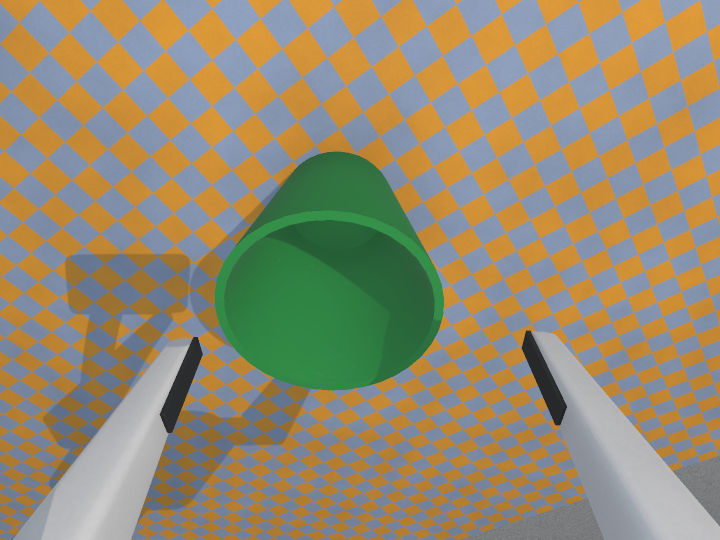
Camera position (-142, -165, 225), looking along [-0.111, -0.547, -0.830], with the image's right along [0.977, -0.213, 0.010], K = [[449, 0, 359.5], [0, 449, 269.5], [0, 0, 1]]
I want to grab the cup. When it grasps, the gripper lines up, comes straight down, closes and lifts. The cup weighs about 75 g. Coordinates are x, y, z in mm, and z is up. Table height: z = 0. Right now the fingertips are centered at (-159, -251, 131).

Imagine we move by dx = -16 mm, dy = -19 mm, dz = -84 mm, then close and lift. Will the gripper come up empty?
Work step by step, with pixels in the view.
Open fingertips: (237, 253) and (433, 249)
Their height above the table: 47 mm
Way in: clear.
The fingers overlap it by 46 mm from their tips.
Width at the pads: 81 mm
Once gripped, the pads press on it head-on.
Weight: about 75 g
Center of mass: (334, 245), 4 mm horizontally from the middle of where it's gripped
The pads can hold that.
Answer: No

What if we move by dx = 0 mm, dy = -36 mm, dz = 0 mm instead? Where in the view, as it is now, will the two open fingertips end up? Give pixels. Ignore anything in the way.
(245, 425) and (524, 419)

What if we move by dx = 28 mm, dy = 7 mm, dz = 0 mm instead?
(289, 309) and (630, 302)
